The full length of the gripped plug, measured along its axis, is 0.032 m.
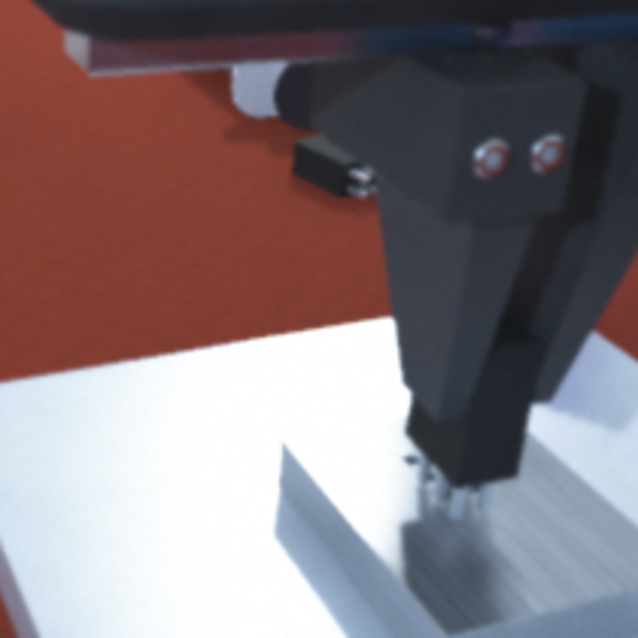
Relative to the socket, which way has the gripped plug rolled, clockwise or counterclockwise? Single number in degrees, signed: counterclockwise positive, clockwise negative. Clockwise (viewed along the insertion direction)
-1
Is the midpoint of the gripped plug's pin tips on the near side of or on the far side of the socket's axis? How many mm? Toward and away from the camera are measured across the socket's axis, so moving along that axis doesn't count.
near side, 7.0 mm
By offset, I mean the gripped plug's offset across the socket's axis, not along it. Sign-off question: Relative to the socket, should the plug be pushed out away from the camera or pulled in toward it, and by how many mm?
Out away from the camera, 7.0 mm
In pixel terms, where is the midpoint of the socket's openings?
[440, 473]
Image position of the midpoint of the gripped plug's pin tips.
[452, 496]
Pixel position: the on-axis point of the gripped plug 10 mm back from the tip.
[461, 444]
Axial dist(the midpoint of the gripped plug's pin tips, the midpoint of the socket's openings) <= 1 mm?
yes
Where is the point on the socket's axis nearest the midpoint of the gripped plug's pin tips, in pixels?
[441, 469]
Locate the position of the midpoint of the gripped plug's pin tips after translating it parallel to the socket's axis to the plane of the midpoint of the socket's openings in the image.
[451, 499]
